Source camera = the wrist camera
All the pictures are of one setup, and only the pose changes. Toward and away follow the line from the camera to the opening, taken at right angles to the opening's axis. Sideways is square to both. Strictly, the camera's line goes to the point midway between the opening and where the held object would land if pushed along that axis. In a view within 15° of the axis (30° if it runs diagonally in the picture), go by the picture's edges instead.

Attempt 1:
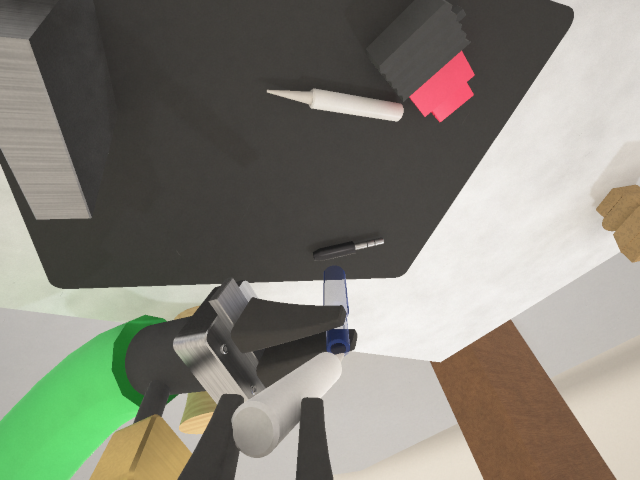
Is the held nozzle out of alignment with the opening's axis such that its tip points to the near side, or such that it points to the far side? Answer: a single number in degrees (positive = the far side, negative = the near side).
33
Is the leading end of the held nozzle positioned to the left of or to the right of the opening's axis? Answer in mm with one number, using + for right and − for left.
2.0
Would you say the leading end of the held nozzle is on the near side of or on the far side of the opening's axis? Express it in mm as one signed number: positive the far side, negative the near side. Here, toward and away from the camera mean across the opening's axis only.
-12.1
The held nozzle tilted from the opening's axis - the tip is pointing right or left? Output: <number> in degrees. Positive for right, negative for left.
13
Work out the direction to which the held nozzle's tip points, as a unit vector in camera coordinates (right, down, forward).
[0.27, 0.12, 0.95]
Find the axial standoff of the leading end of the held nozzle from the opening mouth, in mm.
17.6 mm

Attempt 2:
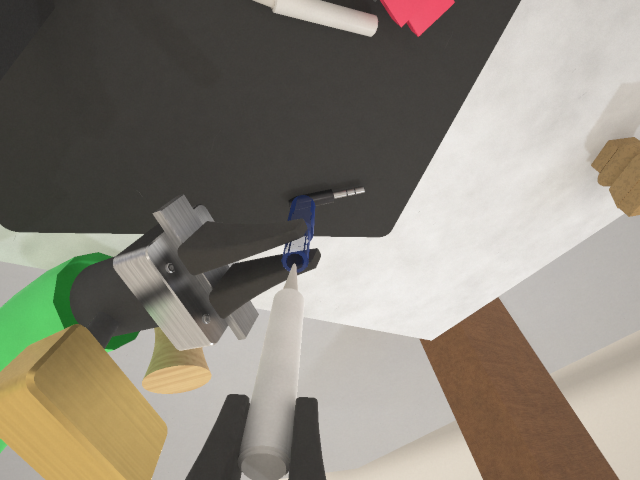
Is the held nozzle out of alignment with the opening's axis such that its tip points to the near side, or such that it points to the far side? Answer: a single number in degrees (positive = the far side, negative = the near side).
0
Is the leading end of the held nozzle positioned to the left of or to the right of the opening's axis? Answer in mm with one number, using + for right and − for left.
0.0
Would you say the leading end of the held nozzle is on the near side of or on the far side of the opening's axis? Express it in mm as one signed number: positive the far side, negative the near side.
0.0
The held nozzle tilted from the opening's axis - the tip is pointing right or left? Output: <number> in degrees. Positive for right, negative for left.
0
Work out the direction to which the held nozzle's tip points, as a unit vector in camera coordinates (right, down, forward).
[0.01, -0.41, 0.91]
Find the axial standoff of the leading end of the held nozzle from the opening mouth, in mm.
3.4 mm

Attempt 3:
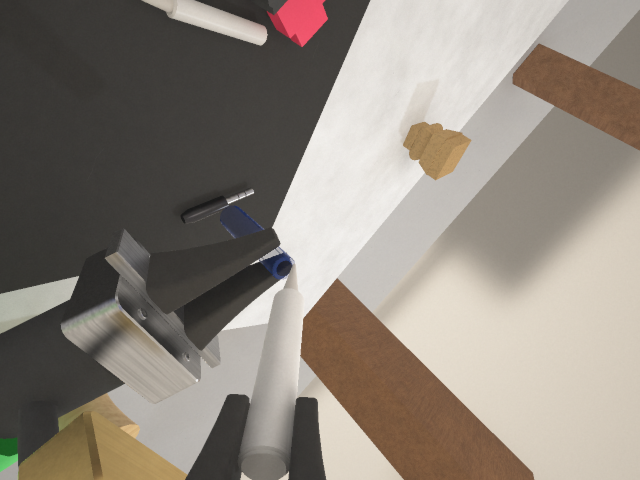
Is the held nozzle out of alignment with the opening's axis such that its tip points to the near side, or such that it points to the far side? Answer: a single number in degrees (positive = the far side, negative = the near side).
21
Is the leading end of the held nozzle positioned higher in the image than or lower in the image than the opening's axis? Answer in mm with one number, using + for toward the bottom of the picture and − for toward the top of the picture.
-4.3
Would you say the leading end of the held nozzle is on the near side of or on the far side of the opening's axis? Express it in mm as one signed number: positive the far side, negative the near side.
-4.8
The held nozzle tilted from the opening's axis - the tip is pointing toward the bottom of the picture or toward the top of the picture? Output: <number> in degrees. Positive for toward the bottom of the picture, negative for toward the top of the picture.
-24
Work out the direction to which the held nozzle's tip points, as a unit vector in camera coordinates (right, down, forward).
[0.01, -0.41, 0.91]
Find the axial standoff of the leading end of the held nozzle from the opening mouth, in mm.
9.9 mm

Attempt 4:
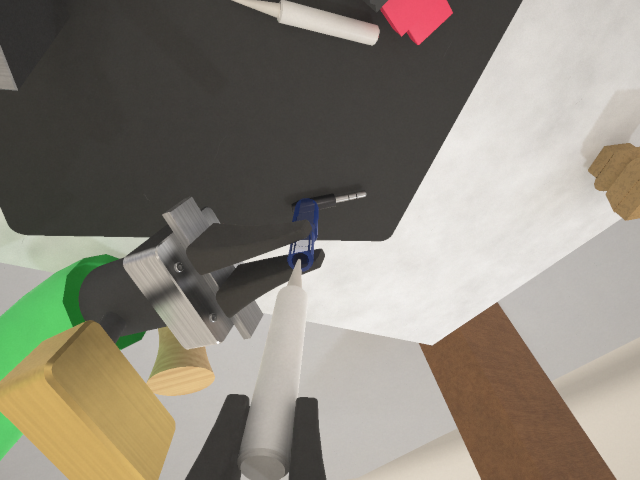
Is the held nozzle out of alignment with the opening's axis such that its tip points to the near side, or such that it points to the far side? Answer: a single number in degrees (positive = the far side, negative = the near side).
-3
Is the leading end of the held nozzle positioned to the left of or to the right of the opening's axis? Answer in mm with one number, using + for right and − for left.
-0.6
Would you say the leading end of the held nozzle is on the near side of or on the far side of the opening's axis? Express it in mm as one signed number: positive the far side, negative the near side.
-4.3
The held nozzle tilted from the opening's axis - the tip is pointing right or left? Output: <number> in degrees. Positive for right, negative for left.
1
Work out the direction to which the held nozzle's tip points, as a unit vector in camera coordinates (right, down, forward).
[0.03, -0.44, 0.90]
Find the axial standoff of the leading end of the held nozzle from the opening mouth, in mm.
8.6 mm

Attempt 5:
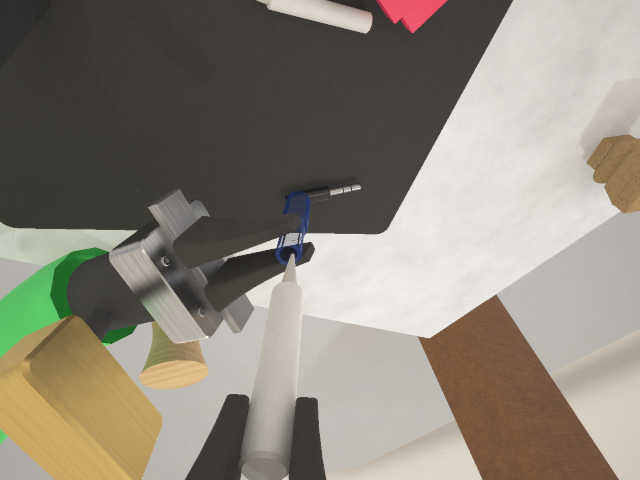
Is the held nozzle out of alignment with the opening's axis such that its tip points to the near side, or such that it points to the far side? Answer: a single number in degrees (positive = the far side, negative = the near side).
-4
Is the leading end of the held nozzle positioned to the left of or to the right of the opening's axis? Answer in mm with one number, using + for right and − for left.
2.0
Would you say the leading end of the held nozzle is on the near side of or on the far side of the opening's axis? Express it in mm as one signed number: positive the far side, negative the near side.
-3.7
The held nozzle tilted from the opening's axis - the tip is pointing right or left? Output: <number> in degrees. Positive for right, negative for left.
-1
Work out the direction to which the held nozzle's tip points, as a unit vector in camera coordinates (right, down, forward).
[0.00, -0.47, 0.88]
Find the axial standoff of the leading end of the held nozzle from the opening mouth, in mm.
6.9 mm

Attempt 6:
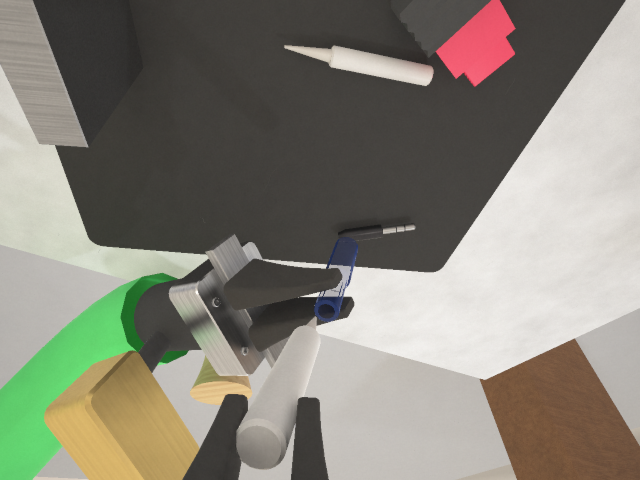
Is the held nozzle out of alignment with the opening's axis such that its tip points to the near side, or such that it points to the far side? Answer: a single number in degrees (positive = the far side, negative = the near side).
18
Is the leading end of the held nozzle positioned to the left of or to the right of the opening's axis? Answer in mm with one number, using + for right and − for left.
-3.9
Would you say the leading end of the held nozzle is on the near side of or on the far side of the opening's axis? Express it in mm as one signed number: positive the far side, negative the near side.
1.4
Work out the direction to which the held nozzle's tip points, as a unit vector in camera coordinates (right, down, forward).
[0.12, -0.09, 0.99]
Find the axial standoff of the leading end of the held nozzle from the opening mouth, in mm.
6.0 mm

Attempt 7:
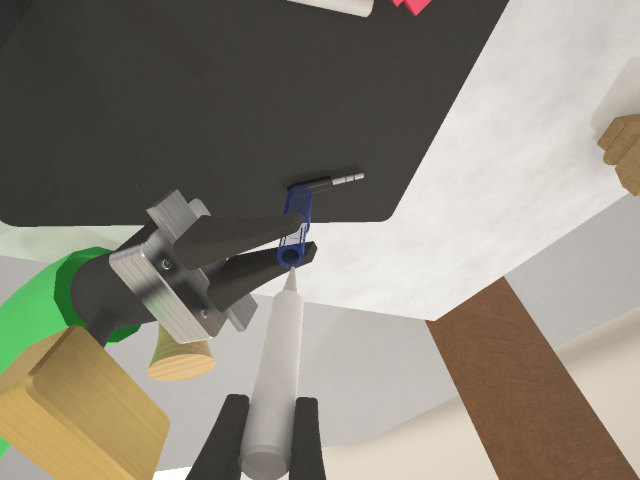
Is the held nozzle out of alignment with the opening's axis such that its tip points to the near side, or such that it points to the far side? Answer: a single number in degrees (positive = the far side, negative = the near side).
4
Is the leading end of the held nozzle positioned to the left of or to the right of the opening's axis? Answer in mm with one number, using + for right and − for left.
2.1
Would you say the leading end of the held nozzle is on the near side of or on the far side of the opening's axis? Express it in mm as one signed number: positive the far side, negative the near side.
3.6
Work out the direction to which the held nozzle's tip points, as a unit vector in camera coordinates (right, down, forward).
[0.00, -0.40, 0.92]
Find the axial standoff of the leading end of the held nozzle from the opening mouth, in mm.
3.5 mm

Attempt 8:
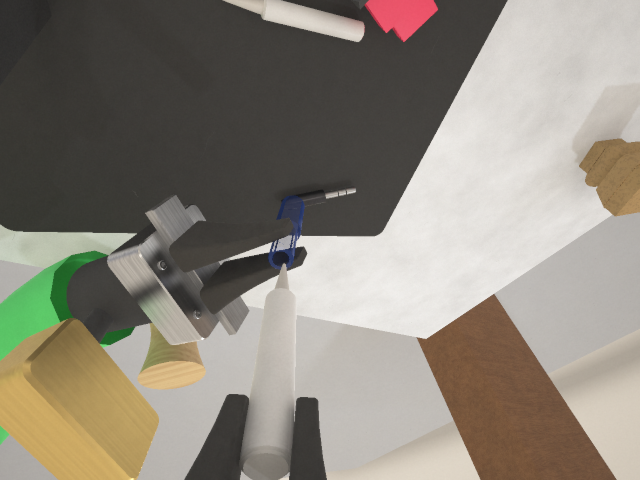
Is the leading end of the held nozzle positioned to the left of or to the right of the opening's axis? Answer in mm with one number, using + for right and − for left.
2.2
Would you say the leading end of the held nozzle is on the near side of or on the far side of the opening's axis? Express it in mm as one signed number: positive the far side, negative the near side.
-3.2
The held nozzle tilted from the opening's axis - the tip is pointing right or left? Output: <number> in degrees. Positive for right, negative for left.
-3
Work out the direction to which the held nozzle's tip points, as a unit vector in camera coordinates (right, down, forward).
[-0.05, -0.41, 0.91]
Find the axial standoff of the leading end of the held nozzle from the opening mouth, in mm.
10.9 mm
